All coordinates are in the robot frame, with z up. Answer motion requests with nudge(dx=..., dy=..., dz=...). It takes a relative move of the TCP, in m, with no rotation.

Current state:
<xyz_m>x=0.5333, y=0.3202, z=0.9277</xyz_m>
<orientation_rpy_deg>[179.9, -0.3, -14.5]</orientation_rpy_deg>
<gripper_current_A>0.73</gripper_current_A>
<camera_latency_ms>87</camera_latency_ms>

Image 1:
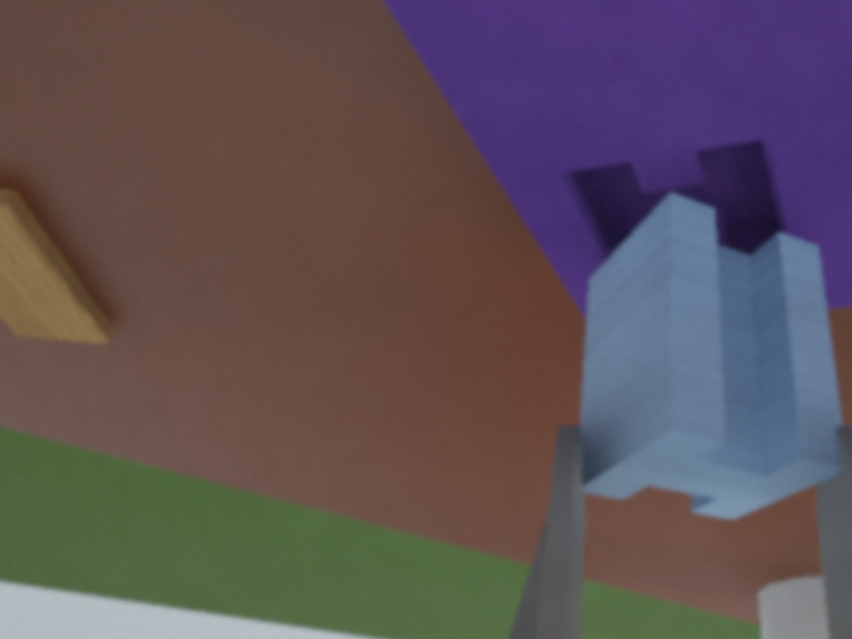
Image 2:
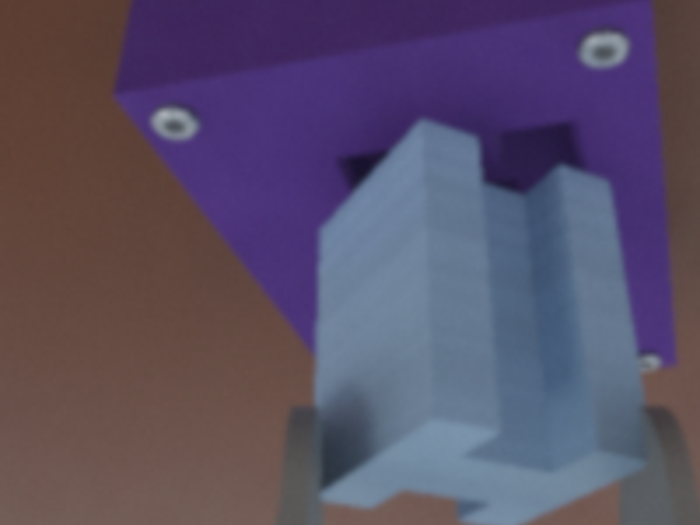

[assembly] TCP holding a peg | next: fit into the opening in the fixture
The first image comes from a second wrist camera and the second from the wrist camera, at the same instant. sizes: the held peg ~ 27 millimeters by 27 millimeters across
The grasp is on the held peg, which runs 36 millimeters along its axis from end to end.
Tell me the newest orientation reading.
[179.9, -0.3, -14.5]
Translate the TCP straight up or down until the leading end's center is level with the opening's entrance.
nudge(dx=0.0000, dy=0.0000, dz=-0.0043)
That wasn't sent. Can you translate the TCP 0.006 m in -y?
nudge(dx=0.0000, dy=-0.0060, dz=0.0000)
